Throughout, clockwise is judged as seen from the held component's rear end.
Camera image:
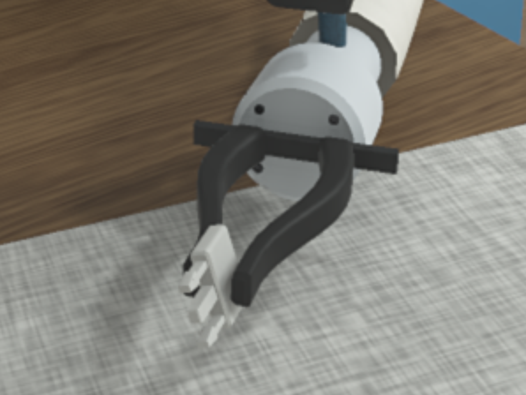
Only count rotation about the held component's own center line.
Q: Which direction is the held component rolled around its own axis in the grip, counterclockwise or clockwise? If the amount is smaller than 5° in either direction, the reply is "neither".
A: Clockwise
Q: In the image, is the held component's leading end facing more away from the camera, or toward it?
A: Toward
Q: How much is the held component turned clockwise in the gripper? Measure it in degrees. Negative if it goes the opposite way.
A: 17.6
